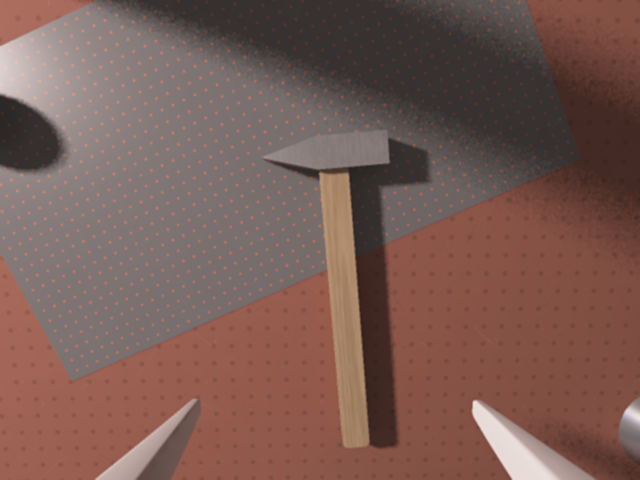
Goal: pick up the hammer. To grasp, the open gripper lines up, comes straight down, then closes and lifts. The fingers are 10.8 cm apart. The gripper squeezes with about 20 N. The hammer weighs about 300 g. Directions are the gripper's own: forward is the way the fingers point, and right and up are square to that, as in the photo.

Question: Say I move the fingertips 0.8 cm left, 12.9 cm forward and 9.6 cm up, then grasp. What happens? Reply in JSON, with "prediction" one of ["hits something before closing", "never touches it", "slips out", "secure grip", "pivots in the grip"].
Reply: {"prediction": "secure grip"}

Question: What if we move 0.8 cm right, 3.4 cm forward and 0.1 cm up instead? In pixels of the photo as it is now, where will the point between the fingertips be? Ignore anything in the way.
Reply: [349, 364]

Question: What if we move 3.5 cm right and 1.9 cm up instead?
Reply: [427, 361]

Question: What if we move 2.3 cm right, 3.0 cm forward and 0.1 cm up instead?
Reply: [381, 368]
